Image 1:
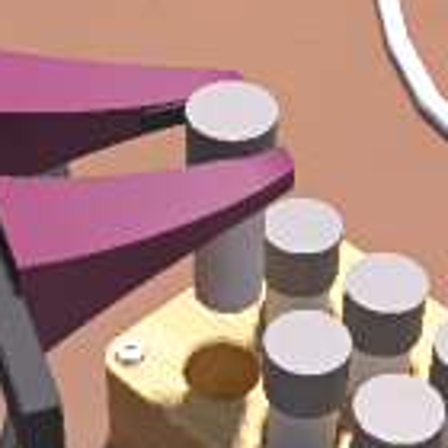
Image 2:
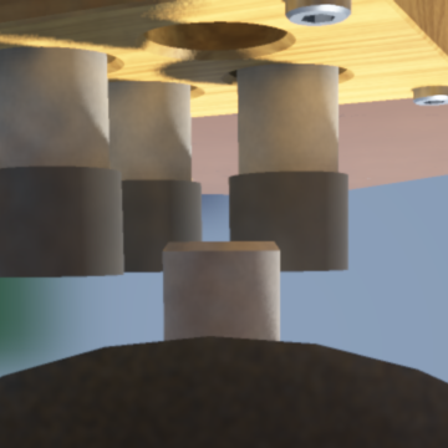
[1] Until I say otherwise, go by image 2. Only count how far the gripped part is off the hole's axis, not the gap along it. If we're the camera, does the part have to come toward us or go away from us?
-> toward us
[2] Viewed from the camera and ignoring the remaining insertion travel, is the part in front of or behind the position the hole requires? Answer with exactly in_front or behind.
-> behind
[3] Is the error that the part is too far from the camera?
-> Yes
